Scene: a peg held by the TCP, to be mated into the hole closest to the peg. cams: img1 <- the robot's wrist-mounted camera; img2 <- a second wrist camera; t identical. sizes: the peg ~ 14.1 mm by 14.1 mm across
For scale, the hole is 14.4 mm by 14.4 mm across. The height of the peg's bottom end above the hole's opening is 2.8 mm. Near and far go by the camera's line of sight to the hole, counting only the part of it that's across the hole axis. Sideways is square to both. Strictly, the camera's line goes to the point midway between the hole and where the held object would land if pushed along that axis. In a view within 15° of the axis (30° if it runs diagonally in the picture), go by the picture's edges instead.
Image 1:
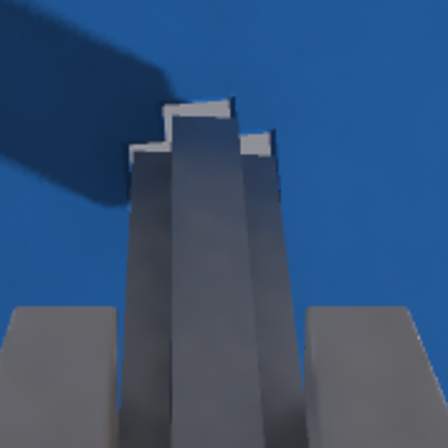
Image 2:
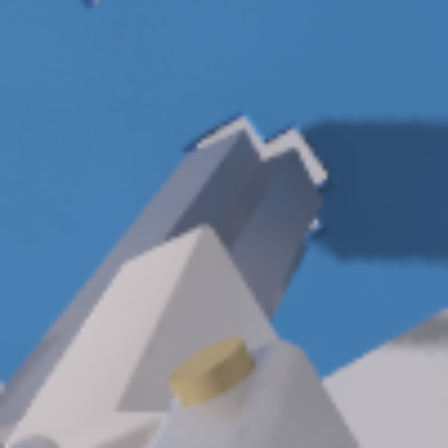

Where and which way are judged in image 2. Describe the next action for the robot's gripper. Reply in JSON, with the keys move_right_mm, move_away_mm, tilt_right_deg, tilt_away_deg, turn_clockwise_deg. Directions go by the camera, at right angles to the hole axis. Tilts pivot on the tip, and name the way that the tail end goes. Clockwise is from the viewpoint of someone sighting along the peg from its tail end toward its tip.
{"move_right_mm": 0.0, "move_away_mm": 0.0, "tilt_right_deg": 1, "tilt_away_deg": 1, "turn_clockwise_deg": -7}

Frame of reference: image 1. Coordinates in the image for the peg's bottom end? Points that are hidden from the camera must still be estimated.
(202, 181)

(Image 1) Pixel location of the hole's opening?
(201, 172)

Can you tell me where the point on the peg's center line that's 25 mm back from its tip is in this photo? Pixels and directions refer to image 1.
(205, 272)

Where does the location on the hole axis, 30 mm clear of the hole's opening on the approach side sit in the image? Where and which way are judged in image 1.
(204, 272)

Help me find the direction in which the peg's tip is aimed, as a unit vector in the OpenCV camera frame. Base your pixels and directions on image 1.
[0.00, -0.39, 0.92]

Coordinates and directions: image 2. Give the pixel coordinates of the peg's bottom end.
(250, 198)

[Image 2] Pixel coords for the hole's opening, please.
(255, 190)

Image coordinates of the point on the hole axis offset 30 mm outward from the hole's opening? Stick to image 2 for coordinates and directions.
(201, 290)

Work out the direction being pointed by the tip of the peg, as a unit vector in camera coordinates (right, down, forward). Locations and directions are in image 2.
[0.00, -0.34, 0.94]

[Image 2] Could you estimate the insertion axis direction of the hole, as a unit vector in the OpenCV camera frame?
[-0.01, -0.36, 0.93]

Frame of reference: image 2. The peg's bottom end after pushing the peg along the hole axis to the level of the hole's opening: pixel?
(255, 190)

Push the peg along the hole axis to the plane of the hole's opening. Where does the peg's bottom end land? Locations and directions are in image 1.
(202, 173)

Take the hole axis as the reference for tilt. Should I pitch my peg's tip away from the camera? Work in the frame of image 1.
Yes.

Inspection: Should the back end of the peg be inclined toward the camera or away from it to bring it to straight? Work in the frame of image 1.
The back end should be inclined 2° toward the camera.
